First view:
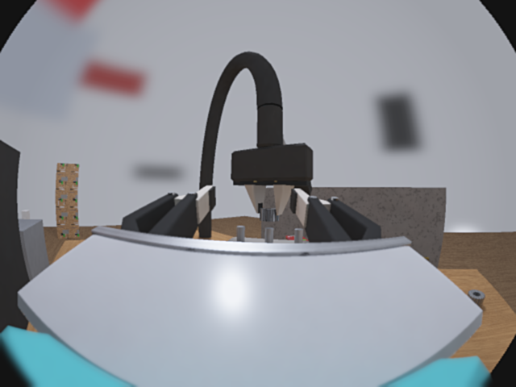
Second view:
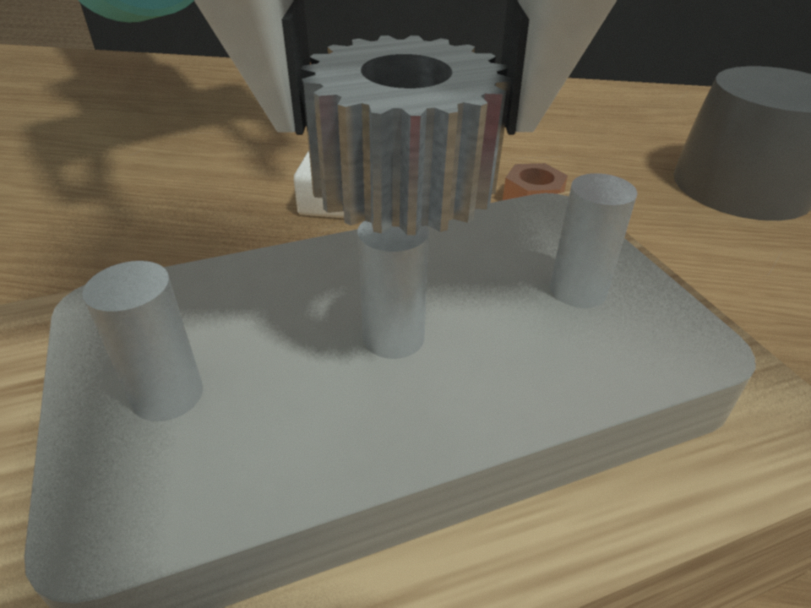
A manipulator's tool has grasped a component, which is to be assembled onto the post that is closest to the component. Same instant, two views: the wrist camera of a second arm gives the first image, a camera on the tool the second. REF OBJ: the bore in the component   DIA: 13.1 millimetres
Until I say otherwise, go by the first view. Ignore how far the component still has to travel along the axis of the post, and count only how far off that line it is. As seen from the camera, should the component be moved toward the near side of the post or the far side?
near

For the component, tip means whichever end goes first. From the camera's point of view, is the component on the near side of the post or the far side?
The far side.

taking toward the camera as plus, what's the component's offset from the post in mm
-3.0 mm

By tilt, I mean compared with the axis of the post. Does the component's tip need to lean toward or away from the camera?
It needs to lean away from the camera.

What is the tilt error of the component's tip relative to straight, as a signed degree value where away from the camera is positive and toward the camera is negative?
-2°

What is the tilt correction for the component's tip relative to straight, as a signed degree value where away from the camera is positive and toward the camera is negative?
+2°
